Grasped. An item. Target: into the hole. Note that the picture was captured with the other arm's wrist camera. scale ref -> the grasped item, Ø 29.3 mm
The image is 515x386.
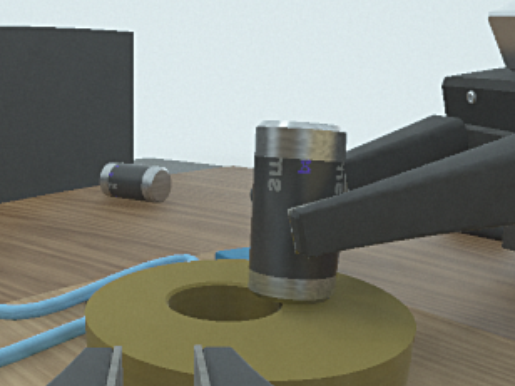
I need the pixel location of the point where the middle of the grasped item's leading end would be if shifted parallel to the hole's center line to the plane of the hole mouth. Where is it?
[290, 297]
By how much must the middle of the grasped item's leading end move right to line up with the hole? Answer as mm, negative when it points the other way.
-22.0
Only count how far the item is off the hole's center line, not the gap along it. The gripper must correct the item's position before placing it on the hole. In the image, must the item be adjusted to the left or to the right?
To the left
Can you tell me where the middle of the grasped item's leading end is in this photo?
[290, 294]
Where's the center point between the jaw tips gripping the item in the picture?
[273, 220]
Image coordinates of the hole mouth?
[223, 299]
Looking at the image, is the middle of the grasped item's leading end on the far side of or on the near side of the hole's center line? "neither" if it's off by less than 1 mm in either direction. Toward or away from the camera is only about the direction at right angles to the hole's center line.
far side
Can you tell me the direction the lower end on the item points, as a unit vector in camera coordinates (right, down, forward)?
[-0.04, 0.95, 0.31]
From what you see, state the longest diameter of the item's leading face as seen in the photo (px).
75 px
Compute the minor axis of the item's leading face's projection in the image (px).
18 px
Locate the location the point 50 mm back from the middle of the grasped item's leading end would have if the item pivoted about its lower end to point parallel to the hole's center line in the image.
[299, 143]
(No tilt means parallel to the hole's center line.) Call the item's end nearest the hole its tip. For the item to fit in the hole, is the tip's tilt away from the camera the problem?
No
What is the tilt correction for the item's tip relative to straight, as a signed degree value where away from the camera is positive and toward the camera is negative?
+5°
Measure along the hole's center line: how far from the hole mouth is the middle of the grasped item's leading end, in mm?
1.3 mm
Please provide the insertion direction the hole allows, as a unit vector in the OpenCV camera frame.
[-0.02, 0.92, 0.39]
